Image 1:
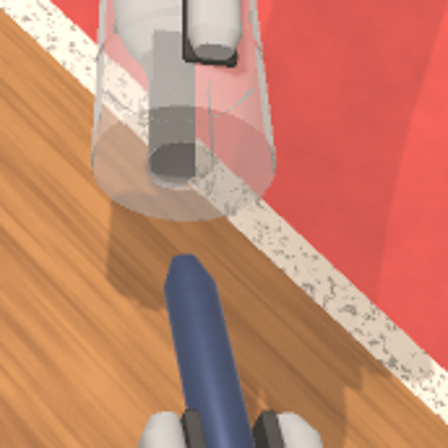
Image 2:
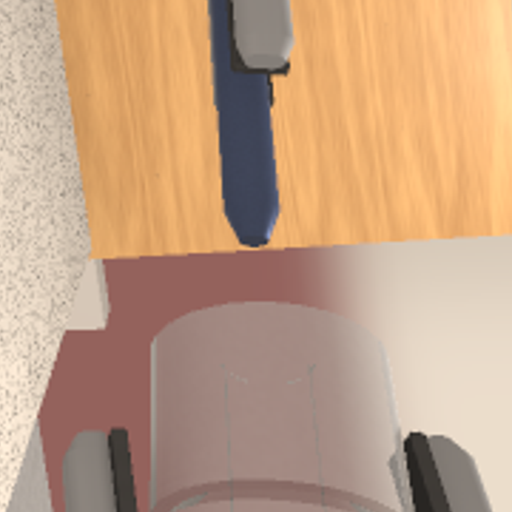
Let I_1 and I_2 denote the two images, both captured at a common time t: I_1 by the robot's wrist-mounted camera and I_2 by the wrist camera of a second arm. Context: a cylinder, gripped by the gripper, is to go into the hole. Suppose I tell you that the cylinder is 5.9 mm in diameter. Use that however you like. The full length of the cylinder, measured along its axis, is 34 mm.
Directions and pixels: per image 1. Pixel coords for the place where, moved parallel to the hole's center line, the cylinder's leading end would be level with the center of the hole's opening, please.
[180, 168]

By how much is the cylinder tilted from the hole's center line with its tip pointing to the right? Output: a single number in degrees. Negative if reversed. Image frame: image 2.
0

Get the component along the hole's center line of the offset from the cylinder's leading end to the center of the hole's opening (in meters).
0.0138

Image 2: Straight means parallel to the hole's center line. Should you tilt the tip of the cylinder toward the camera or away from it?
toward

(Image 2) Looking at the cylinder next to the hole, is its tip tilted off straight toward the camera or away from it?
Its tip is tilted off away from the camera.

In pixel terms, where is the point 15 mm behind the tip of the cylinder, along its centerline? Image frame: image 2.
[244, 119]

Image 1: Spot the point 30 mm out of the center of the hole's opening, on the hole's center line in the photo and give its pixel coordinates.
[188, 390]

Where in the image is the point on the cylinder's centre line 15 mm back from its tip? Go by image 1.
[211, 386]

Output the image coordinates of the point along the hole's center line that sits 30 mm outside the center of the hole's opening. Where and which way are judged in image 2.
[247, 125]

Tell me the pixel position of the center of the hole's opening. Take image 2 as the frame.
[266, 361]

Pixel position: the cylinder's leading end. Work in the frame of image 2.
[253, 241]

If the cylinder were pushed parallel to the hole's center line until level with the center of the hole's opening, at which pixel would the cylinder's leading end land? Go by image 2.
[263, 360]

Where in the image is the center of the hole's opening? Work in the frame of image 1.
[181, 166]

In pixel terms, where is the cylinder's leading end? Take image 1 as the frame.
[183, 260]

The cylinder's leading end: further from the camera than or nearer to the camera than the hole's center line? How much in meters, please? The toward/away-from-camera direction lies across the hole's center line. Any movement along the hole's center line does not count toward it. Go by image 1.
0.0003 m further

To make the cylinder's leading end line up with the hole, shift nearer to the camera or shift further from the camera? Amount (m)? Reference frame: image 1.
0.0003 m nearer
